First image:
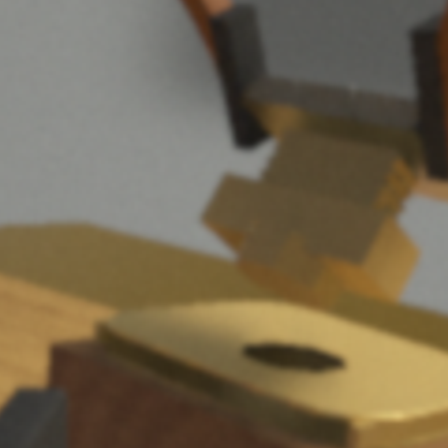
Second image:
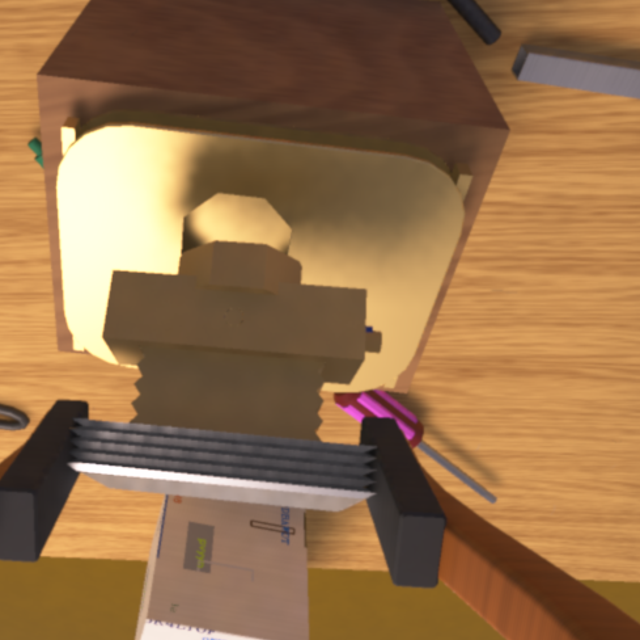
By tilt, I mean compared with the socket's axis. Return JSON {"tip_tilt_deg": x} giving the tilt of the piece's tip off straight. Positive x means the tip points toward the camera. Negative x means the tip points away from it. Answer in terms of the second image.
{"tip_tilt_deg": 30.5}
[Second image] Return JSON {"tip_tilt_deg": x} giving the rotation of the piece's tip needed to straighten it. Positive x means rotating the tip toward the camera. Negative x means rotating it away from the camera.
{"tip_tilt_deg": -30.5}
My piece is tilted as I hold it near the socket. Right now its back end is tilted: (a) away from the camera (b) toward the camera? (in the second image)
a
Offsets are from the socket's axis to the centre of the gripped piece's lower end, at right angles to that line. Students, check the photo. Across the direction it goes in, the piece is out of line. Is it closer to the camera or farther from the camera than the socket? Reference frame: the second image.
Closer
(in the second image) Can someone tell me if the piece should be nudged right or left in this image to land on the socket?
It should be nudged left.
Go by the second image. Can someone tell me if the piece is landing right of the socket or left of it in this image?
It's landing right of it.
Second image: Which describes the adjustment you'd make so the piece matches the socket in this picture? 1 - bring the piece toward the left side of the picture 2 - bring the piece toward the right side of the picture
1
